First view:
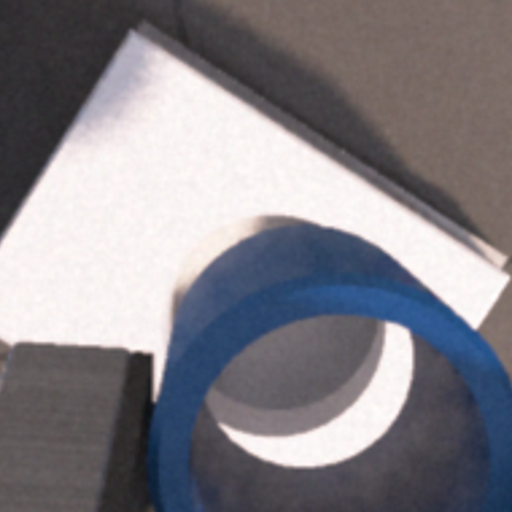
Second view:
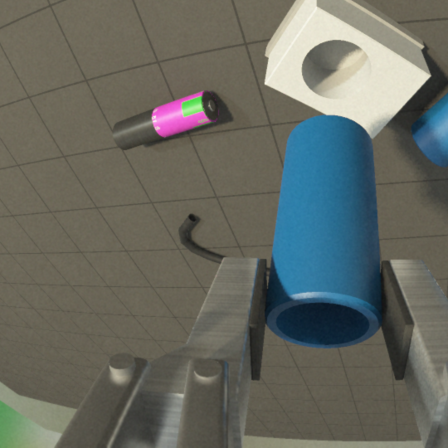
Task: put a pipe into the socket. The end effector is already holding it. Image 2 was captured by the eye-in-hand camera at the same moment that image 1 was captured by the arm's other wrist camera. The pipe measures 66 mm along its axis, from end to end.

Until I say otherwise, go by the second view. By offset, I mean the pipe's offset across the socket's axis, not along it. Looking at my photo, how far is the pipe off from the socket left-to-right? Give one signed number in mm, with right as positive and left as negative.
-4.2 mm
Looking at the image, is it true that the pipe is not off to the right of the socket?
Yes
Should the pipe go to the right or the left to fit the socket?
It should go to the right.
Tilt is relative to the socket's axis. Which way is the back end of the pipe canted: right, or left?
It's canted left.
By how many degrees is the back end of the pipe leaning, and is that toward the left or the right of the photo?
2°, toward the left.
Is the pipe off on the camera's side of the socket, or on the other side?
the other side
